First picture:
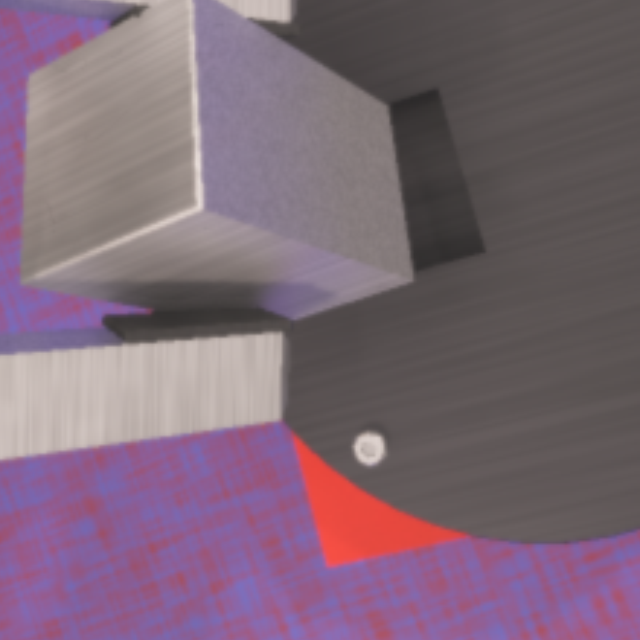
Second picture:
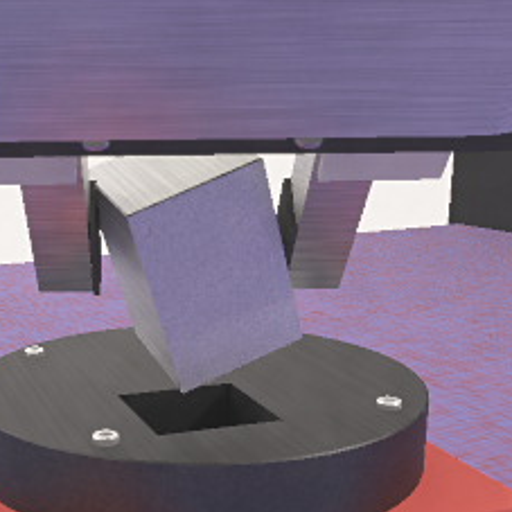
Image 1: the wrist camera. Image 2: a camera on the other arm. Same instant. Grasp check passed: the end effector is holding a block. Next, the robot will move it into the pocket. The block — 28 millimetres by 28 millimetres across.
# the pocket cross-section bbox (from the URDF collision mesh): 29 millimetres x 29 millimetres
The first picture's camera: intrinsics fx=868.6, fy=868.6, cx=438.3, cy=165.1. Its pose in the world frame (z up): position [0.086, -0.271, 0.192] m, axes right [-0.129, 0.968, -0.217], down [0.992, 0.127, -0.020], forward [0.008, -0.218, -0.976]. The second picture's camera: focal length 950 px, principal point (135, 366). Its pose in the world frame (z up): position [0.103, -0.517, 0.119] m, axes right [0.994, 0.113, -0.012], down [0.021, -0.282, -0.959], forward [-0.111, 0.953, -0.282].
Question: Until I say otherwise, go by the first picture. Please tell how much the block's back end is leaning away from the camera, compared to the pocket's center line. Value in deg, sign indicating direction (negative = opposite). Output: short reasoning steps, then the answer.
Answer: Leading end at (325, 219)
30 mm back along its center line: (180, 163)
If it were straight, that would be at (238, 229)
The difference has a component of 63.9 px away from the camera
At about 7.52 px/mm, that's 63.9 / 7.52 = 8.5 mm
Its back end leans asin(8.5 / 30) = 16° that way, so its leading end points towards the camera
Answer: +16

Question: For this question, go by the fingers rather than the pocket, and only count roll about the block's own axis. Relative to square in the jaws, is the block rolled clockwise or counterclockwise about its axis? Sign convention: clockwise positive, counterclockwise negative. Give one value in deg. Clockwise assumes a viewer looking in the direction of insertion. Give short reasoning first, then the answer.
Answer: Across its leading end, its midline runs from (316, 138) to (335, 307)
Square in the fingers, that would run from (341, 132) to (307, 310)
So it's rolled about 21° counterclockwise
Answer: -21

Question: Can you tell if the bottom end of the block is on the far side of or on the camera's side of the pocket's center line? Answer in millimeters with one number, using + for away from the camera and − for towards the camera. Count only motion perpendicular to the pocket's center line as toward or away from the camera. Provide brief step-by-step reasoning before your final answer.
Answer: The first picture: leading end at (325, 219), pocket at (382, 193)
The second picture: leading end at (215, 337), pocket at (196, 407)
Let g be the gap along the axis, d the offset away from the first picture's camera, and s the offset downward in the first picture
s ≈ 3.4 mm
In the first picture it looks 8.9 mm out along the axis: 0.28 g + 0.96 d - 0.04 s = 8.9
In the second picture it looks 15.4 mm out along the axis: 0.95 g - 0.32 d + 0.05 s = 15.4
Solving: g = 17.5 mm, d = 4.3 mm
Answer: +4.3

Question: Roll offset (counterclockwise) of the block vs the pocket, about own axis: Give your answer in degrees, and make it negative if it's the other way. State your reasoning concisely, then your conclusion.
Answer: Across its leading end, its midline runs from (316, 138) to (335, 307)
Matched to the pocket, that would run from (316, 138) to (334, 307)
So it's rolled about 0°
Answer: 0
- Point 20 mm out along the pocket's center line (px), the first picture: (345, 194)
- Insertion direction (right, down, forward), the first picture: [0.22, 0.02, 0.98]
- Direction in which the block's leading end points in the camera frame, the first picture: [0.50, 0.28, 0.82]
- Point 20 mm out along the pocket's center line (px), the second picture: (197, 321)
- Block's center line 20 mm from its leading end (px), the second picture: (194, 259)
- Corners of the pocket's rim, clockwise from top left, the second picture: (117, 395), (230, 382), (282, 420), (157, 435)
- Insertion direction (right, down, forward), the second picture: [0.01, 0.96, 0.28]
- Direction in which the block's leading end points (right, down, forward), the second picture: [0.27, 0.79, 0.56]
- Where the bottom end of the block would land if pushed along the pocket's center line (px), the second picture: (215, 412)
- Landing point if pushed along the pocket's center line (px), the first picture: (360, 215)

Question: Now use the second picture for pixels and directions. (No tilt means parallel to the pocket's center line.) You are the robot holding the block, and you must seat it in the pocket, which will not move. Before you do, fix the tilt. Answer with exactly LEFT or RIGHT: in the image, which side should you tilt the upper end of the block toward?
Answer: RIGHT

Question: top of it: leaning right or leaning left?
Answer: left

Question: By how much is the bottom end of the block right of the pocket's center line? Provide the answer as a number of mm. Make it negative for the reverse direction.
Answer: +4.1

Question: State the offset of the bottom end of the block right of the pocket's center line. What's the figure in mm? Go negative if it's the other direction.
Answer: +4.1
